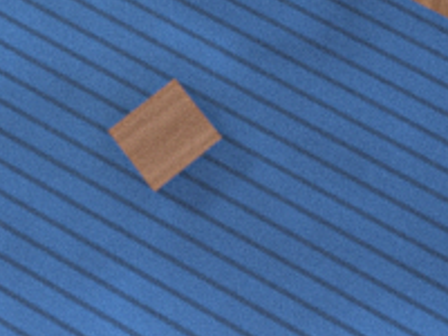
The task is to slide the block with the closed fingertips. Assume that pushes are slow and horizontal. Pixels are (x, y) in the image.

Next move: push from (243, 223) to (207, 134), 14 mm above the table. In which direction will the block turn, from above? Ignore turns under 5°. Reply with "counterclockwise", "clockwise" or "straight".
counterclockwise
